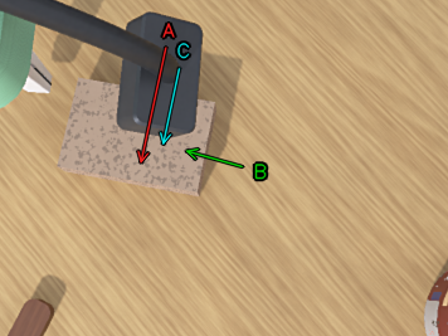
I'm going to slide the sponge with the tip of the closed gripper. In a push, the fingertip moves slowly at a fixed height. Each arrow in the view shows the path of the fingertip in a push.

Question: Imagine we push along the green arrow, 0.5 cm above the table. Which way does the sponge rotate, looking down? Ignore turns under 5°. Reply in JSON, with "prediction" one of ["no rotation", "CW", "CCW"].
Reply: {"prediction": "no rotation"}
